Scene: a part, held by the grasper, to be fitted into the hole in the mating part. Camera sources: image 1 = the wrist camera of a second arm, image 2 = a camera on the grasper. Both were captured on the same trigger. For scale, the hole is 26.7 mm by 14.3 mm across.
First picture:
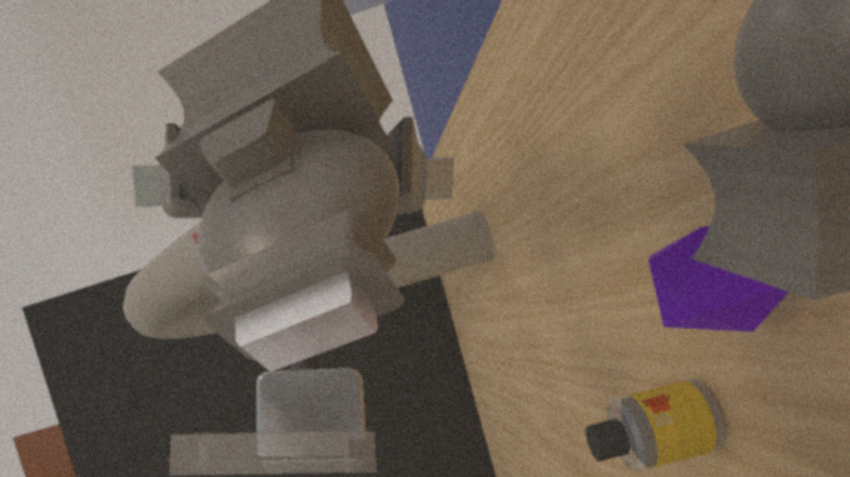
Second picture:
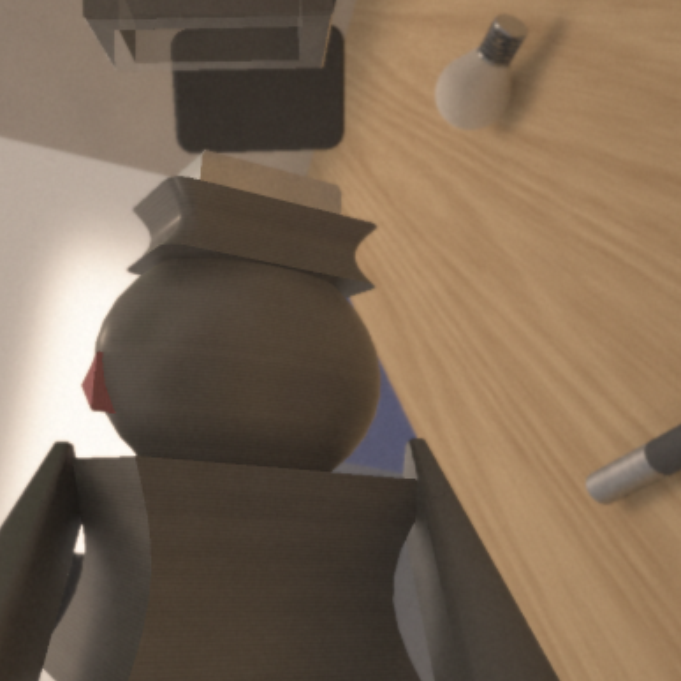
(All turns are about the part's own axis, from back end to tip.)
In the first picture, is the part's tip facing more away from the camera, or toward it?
Toward
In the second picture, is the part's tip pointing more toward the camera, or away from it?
Away
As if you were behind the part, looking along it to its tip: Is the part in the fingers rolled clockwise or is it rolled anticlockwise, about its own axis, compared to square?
Clockwise
